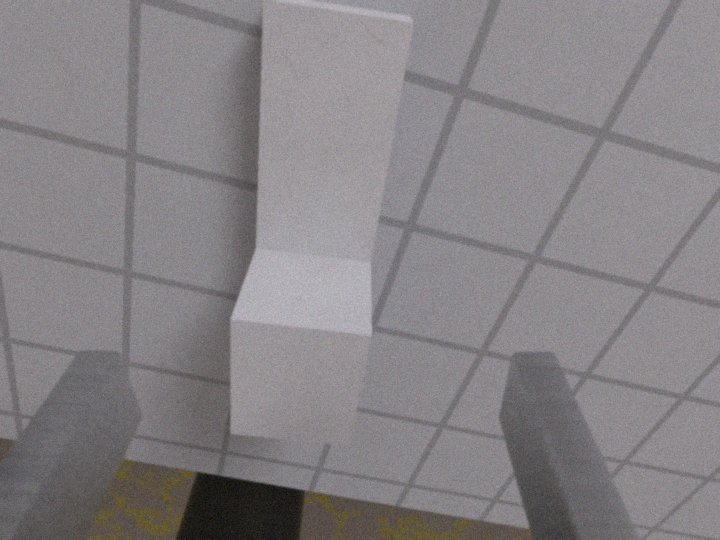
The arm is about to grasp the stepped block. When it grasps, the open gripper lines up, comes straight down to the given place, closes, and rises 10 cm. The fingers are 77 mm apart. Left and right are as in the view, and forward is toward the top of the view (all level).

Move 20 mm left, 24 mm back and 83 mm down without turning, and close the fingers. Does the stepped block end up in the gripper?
Yes.
